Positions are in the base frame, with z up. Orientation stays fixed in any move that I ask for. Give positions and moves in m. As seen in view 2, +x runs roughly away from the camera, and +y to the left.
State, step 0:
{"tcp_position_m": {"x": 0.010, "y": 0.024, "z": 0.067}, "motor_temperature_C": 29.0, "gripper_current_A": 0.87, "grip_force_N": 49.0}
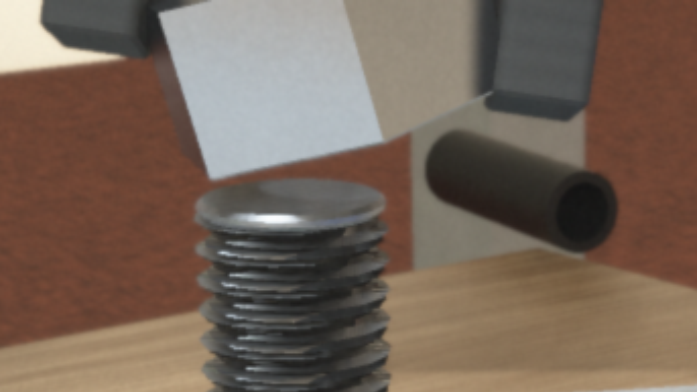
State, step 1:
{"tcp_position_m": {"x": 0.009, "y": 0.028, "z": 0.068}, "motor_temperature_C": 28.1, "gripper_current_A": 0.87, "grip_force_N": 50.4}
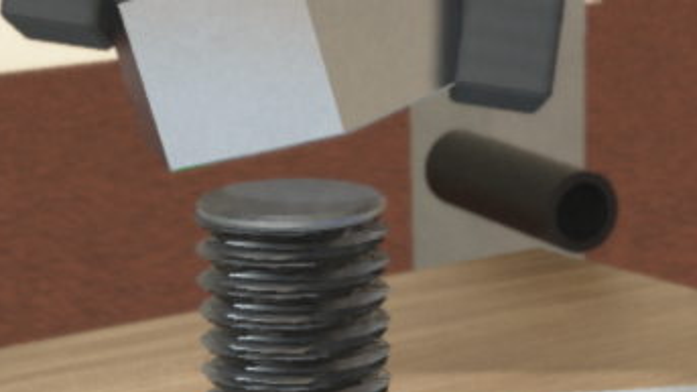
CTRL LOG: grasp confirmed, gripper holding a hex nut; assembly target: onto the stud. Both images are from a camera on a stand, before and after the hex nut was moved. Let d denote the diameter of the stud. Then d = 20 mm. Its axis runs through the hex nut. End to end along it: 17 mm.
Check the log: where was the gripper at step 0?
{"x": 0.010, "y": 0.024, "z": 0.067}
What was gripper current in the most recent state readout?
0.87 A
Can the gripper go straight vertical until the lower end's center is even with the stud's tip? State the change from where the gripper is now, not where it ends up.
{"x": 0.000, "y": 0.000, "z": -0.008}
